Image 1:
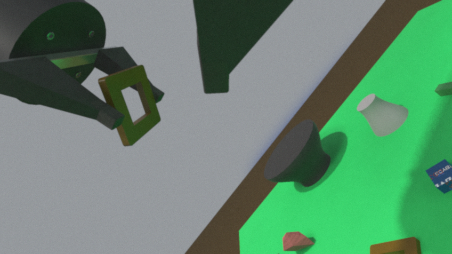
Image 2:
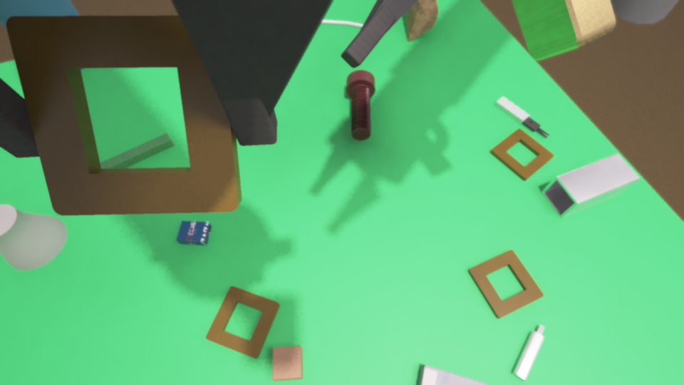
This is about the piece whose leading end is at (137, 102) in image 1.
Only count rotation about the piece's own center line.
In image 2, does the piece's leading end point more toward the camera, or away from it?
away

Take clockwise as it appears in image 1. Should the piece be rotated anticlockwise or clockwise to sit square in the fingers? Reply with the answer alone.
clockwise
